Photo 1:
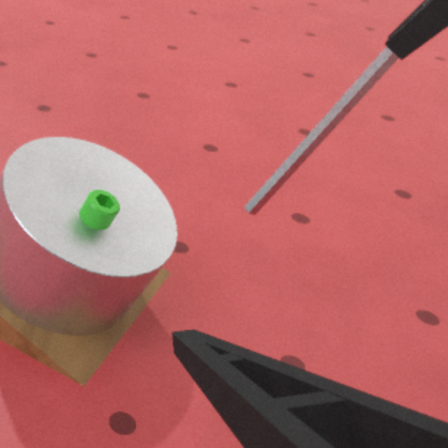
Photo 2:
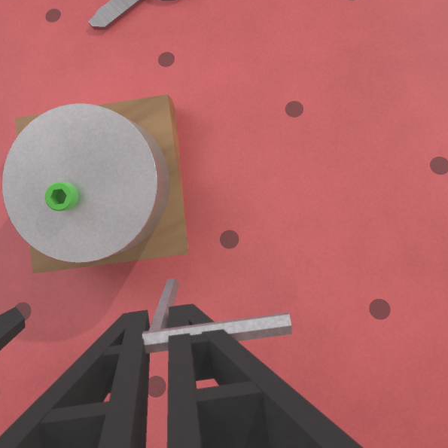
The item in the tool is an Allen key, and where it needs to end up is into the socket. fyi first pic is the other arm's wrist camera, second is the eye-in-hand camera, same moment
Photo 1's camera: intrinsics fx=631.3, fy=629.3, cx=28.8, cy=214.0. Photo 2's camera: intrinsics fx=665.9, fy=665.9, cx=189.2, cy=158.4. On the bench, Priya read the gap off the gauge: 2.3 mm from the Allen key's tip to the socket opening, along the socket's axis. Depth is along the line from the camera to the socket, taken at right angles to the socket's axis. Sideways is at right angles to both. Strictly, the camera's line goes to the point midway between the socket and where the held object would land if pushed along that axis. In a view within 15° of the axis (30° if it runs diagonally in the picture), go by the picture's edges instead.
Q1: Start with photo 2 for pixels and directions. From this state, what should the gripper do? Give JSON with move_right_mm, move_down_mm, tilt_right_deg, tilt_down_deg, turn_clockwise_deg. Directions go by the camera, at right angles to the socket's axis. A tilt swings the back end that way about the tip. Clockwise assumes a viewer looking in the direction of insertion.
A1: {"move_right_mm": -29.5, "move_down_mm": -21.5, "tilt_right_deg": -6, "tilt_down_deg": -1, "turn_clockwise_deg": 0}
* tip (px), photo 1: [249, 210]
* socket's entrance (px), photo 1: [104, 201]
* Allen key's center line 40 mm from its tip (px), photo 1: [378, 67]
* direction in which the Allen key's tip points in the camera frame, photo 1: [-0.40, 0.68, 0.61]
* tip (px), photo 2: [172, 284]
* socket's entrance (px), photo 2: [58, 196]
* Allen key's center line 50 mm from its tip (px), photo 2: [159, 327]
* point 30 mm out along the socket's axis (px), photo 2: [14, 196]
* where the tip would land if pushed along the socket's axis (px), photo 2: [173, 283]
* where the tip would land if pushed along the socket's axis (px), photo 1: [244, 217]
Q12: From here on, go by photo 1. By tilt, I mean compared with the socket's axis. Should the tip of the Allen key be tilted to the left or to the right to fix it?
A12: The tip should be tilted to the right.
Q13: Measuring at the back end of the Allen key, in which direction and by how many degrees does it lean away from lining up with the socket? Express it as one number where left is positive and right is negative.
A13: -2°
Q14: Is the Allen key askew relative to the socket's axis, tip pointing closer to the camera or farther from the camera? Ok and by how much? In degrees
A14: closer, 5°
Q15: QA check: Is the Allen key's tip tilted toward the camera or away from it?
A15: The tip is tilted 5° toward the camera.
